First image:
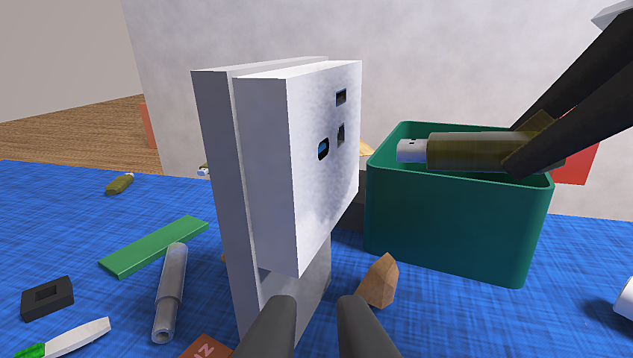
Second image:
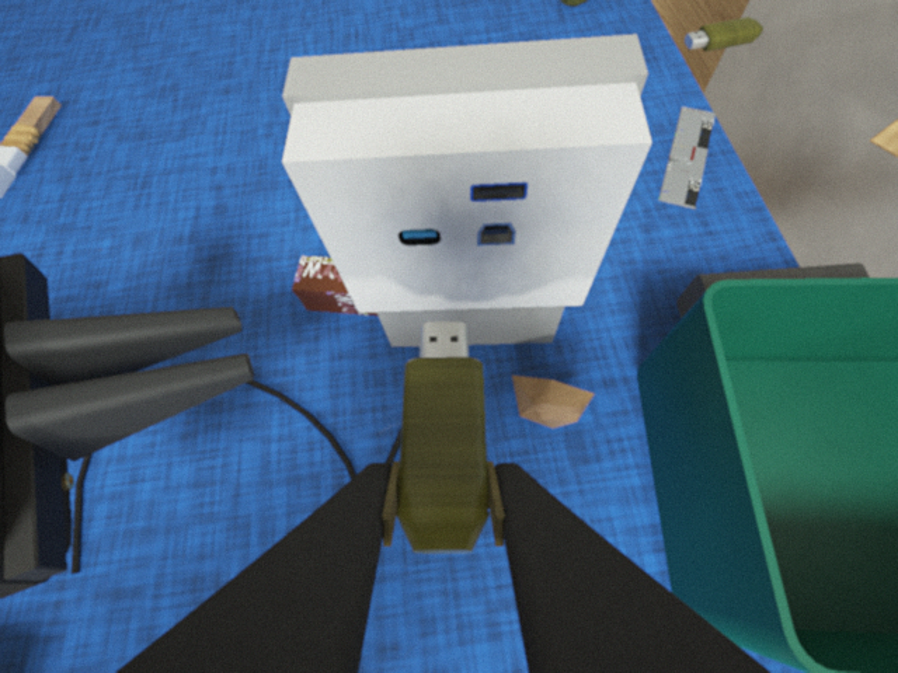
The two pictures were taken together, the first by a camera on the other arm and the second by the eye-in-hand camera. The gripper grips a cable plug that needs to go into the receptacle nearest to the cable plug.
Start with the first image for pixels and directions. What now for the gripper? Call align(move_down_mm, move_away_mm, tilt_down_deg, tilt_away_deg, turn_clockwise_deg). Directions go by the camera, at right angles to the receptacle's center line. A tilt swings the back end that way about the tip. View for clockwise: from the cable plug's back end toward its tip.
align(2.4, -6.3, 5, 2, -1)

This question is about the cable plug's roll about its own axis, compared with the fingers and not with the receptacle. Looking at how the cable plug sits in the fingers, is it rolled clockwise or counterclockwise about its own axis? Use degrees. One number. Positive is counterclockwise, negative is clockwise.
3

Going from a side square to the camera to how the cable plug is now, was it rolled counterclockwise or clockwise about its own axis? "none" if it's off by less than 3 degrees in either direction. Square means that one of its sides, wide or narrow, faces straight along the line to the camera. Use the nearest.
Counterclockwise

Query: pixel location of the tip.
[398, 150]

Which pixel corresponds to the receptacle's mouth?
[323, 148]

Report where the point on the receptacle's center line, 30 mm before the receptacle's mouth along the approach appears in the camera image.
[402, 157]

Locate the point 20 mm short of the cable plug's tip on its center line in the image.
[457, 151]

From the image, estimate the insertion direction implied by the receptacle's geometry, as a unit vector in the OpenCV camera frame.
[-0.92, -0.14, 0.37]

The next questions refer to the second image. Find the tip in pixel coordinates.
[444, 328]

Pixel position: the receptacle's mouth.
[419, 237]

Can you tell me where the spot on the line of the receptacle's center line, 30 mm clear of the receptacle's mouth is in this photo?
[416, 338]

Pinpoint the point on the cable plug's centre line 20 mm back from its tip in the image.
[443, 406]

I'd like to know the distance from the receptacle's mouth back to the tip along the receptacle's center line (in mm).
27.6

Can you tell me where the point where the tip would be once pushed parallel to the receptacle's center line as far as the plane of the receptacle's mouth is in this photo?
[444, 236]

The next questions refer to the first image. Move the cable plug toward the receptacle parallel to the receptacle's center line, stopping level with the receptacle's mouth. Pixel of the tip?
[329, 143]

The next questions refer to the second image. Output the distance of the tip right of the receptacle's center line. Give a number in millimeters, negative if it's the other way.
6.7

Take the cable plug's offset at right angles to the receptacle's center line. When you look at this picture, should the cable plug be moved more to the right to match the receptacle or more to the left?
left
